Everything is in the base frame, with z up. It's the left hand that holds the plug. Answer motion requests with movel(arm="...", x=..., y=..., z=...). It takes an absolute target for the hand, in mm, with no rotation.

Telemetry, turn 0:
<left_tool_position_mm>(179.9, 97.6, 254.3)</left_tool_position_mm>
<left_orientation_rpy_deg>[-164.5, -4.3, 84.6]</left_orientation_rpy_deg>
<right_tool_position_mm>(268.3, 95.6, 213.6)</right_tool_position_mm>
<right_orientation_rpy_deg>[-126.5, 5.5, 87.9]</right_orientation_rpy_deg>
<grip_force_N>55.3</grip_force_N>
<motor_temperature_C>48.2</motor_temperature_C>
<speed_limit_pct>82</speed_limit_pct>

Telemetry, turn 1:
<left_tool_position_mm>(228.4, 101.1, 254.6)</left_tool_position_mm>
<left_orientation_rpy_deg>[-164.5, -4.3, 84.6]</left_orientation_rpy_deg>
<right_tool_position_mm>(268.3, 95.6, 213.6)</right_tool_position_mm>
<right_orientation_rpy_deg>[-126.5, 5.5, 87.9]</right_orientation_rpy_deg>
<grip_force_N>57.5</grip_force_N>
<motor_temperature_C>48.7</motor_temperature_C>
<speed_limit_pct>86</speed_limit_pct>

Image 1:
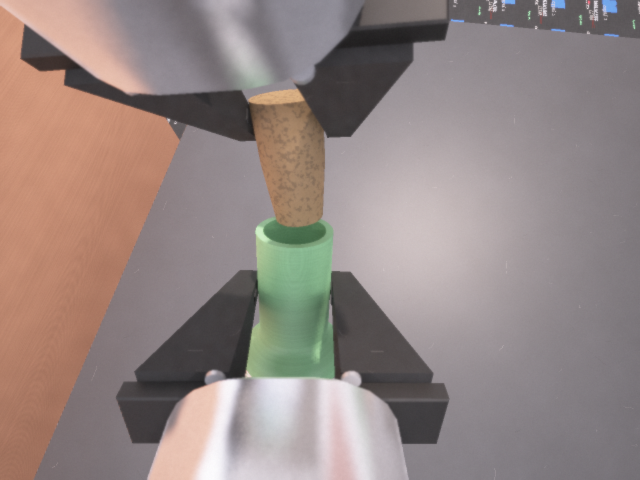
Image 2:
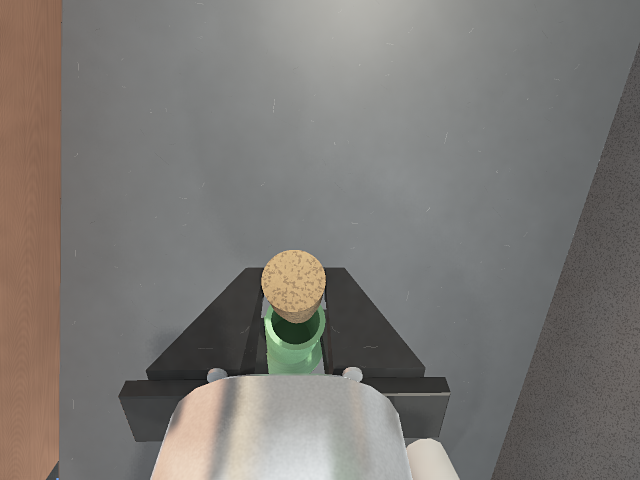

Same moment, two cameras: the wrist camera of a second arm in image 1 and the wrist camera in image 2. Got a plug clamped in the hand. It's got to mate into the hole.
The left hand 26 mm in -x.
movel(arm="left", x=202.4, y=101.1, z=254.6)

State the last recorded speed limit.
86%

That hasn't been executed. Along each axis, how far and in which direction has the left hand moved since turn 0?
(48.5, 3.5, 0.3)
